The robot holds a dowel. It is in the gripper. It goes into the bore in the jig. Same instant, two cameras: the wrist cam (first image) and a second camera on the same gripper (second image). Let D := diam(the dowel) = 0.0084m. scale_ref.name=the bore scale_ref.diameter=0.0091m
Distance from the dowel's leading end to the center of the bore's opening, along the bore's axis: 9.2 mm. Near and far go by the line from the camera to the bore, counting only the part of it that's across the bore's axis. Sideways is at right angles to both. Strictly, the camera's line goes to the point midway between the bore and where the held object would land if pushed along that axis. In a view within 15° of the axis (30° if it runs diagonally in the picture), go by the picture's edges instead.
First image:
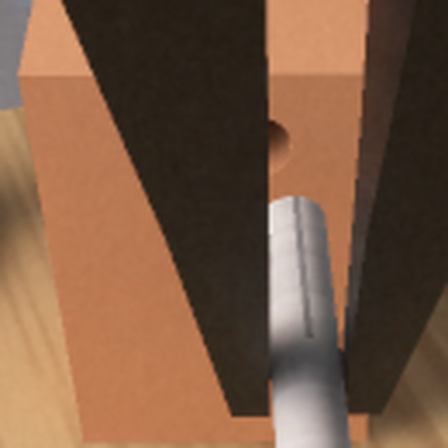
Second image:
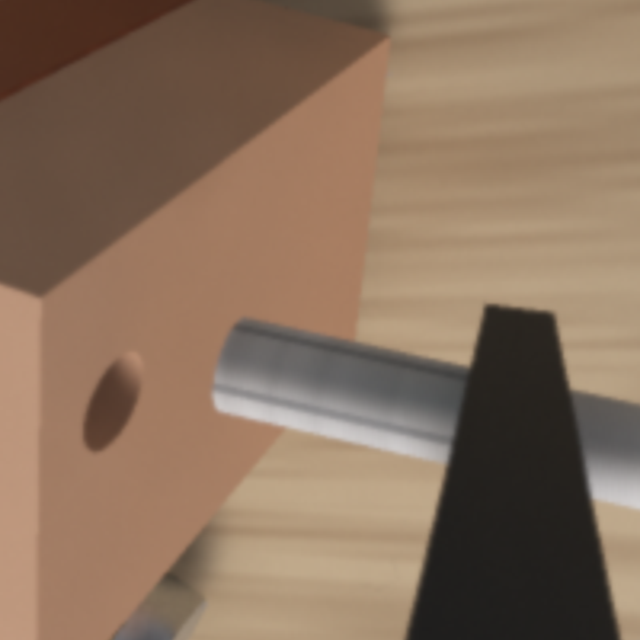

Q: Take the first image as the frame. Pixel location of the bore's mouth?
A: (256, 147)
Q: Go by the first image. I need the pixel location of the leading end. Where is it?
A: (292, 221)
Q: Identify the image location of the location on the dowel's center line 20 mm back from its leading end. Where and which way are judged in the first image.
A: (303, 340)
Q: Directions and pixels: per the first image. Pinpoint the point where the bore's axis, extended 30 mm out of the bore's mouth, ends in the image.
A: (256, 304)
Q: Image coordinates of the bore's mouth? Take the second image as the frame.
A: (113, 402)
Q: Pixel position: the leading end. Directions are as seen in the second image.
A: (233, 363)
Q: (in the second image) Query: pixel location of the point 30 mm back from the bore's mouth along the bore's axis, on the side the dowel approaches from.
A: (420, 511)
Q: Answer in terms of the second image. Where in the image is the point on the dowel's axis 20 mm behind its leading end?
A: (446, 411)
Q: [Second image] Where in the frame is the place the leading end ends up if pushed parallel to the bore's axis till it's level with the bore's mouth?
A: (145, 333)
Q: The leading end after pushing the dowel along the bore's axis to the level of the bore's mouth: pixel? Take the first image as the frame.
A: (291, 177)
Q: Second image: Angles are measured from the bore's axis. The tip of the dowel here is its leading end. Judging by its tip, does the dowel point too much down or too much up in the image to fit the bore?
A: down
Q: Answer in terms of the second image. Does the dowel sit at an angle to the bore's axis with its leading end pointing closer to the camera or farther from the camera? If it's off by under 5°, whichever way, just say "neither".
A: neither
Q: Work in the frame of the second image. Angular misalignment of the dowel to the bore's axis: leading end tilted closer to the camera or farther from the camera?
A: Closer
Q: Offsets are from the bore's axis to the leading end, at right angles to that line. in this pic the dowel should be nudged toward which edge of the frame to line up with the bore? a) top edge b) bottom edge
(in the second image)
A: b
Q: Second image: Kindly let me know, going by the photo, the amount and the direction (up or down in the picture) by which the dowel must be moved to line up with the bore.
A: Down, 6.5 mm
